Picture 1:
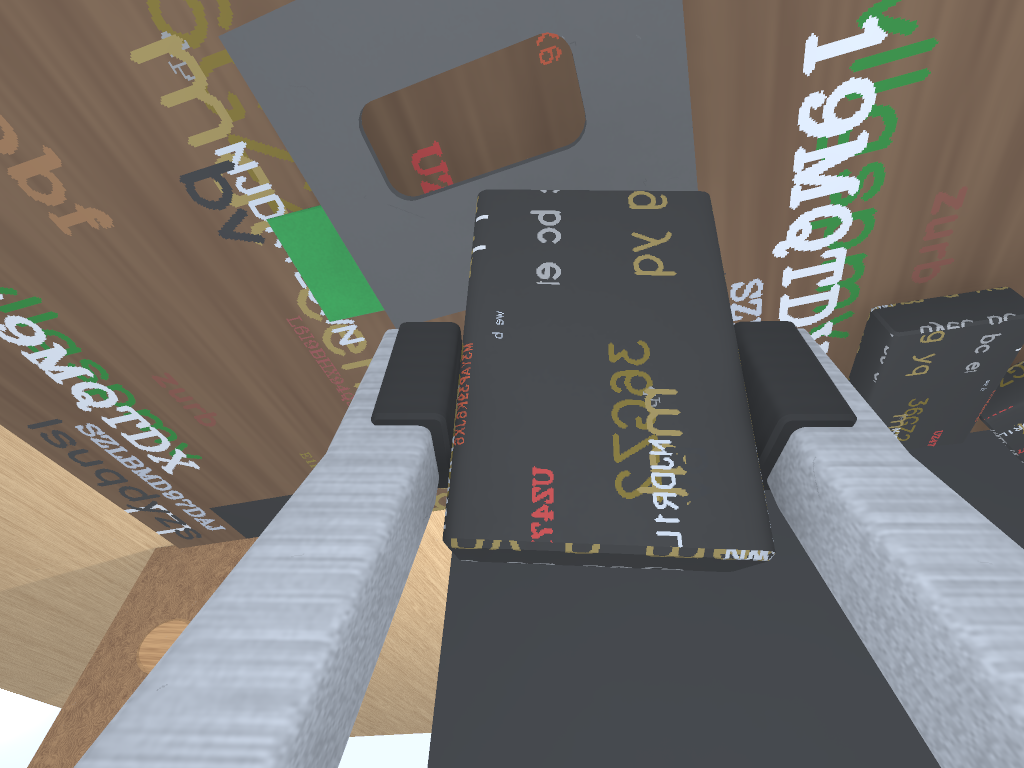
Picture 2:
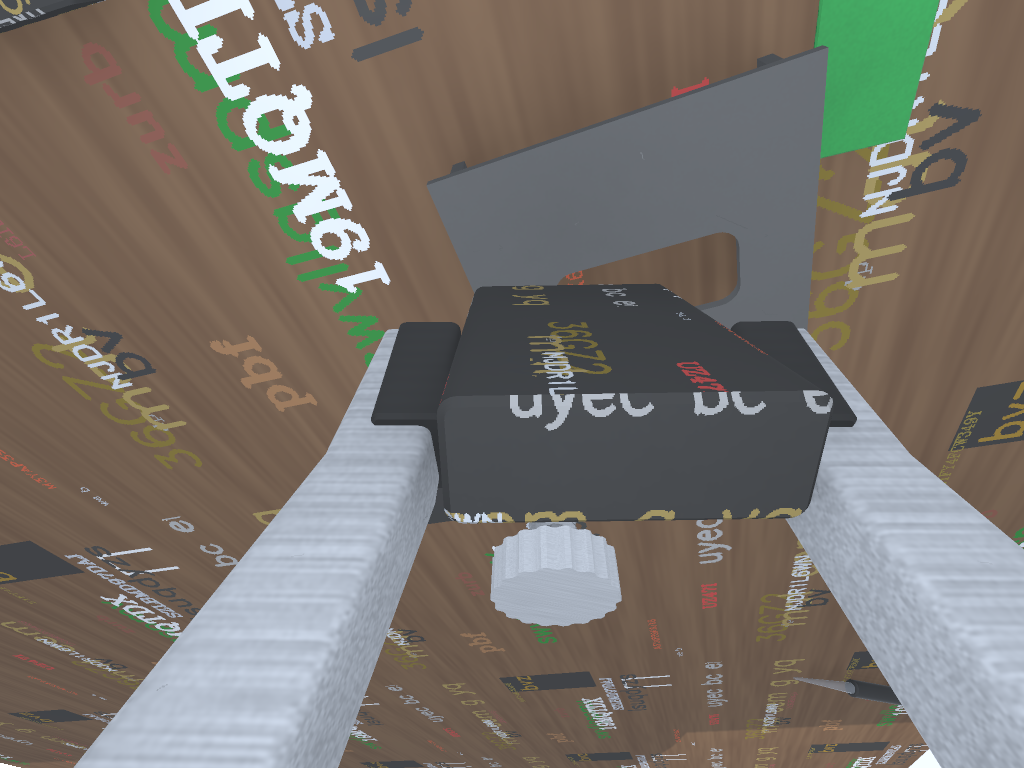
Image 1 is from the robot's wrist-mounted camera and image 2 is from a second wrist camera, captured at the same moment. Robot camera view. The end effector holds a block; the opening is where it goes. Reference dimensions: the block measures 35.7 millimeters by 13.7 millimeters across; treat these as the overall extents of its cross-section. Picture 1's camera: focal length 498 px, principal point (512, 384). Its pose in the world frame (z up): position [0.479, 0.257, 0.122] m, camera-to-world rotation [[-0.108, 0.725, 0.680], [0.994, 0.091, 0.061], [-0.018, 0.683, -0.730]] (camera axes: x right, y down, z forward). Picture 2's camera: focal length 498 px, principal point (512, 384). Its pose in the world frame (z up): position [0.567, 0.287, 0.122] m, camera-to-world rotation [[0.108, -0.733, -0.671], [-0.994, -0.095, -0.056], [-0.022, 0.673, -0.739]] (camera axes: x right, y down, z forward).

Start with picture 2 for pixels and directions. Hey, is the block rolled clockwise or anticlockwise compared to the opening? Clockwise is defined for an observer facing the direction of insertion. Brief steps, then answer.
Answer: Across its leading end, its midline runs from (479, 321) to (658, 318)
Matched to the opening, that would run from (484, 347) to (656, 292)
So it's rolled about 18° clockwise
Answer: Clockwise
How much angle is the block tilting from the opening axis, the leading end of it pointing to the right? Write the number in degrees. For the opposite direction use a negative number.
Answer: -8
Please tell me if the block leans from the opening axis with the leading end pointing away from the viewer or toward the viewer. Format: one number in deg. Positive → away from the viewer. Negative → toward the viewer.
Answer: 19
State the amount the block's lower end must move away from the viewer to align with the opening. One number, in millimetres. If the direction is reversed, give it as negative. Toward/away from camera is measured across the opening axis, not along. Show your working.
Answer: Picture 2: leading end at (568, 320), opening at (647, 289)
Picture 1: leading end at (588, 220), opening at (472, 125)
Let g be the gap along the axis, d the offset away from picture 2's camera, and s the offset to the right in picture 2
s ≈ -17.1 mm
In picture 2 it looks 0.3 mm out along the axis: 0.56 g + 0.82 d + 0.1 s = 0.3
In picture 1 it looks 7.4 mm out along the axis: 0.28 g - 0.77 d + 0.57 s = 7.4
Solving: g = 23.6 mm, d = -13.7 mm
Answer: 13.7
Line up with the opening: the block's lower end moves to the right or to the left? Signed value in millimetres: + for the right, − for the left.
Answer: 17.1
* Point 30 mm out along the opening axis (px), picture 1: (456, 188)
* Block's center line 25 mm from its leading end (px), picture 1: (593, 352)
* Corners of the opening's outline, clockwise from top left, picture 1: (349, 109), (566, 23), (591, 141), (397, 206)
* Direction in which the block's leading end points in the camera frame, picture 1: [0.04, -0.90, 0.44]
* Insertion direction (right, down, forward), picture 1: [0.02, -0.68, 0.73]
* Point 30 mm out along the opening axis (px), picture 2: (675, 373)
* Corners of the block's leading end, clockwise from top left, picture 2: (478, 289), (661, 286), (655, 349), (480, 351)
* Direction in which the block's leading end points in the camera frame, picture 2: [-0.01, -0.37, 0.93]
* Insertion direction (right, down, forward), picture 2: [0.02, -0.67, 0.74]
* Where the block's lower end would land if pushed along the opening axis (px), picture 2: (562, 259)
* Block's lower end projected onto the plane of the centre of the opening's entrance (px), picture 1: (577, 167)
